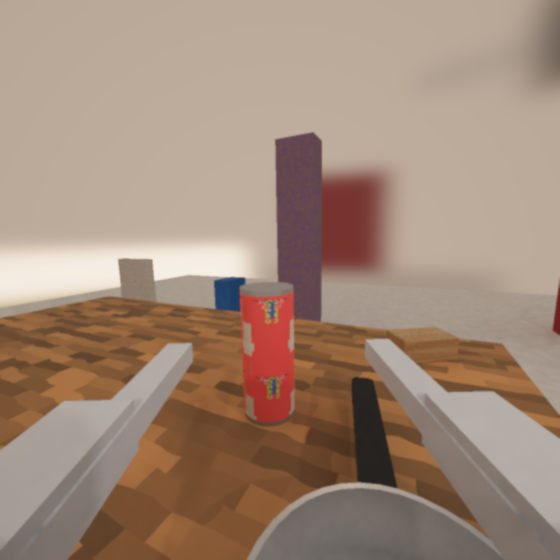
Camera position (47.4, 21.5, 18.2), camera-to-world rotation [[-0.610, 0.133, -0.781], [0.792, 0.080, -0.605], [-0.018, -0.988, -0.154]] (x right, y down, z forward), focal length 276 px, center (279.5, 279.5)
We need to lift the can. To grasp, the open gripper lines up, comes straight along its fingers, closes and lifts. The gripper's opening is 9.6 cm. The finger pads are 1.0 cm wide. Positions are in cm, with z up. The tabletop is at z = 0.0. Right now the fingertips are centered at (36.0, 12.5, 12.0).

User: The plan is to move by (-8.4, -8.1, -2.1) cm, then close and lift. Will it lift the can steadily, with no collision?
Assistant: Yes.

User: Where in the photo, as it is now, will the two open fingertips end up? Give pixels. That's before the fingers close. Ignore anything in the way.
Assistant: (218, 323) and (315, 321)

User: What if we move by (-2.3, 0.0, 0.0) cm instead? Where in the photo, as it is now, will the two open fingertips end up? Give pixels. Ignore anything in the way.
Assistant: (224, 338) and (378, 335)

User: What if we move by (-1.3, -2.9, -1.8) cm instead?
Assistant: (184, 360) and (328, 357)
